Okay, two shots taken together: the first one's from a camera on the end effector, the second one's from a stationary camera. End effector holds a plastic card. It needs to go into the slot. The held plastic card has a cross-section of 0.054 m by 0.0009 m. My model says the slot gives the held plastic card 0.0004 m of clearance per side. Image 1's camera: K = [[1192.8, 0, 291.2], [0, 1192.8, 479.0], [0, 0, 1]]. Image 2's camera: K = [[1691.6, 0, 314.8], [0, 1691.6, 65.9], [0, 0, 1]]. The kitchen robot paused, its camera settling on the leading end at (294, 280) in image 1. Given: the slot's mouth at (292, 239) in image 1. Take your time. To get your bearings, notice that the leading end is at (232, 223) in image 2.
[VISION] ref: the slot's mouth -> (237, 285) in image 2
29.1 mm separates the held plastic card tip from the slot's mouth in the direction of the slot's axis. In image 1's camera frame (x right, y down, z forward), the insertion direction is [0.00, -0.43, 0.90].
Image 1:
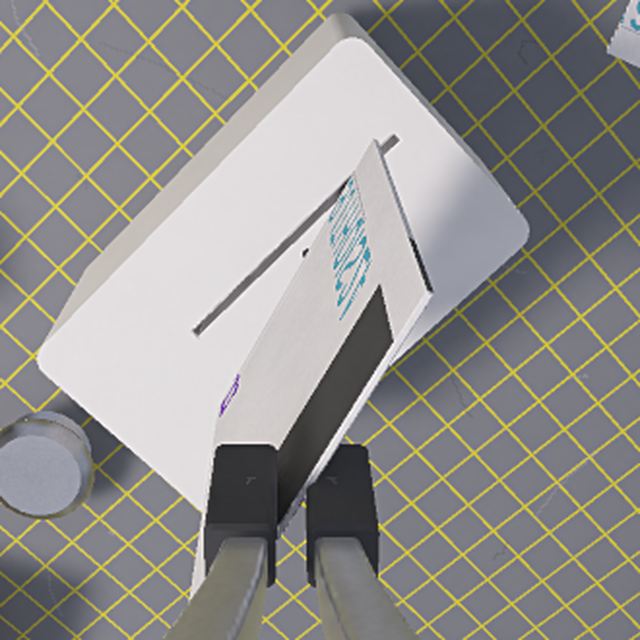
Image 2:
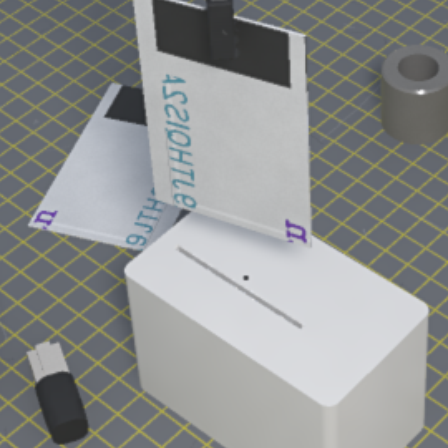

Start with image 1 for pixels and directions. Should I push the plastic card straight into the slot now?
Not yet. Roll the plastic card 16° clockwise, as seen from its tail end. Then slide it straight in.
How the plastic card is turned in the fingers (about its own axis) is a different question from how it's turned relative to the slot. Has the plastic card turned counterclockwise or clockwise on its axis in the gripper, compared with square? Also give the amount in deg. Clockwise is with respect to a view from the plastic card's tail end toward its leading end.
clockwise, 29°
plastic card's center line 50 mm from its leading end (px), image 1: (294, 385)
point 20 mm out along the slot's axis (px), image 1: (292, 267)
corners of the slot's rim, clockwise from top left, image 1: (195, 328), (391, 136), (397, 143), (200, 334)
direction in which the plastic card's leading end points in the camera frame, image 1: [0.00, -0.43, 0.90]
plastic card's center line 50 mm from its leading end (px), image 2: (224, 106)
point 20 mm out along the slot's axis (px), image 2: (234, 243)
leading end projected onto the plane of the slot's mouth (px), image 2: (237, 284)
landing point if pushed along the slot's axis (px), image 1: (294, 237)
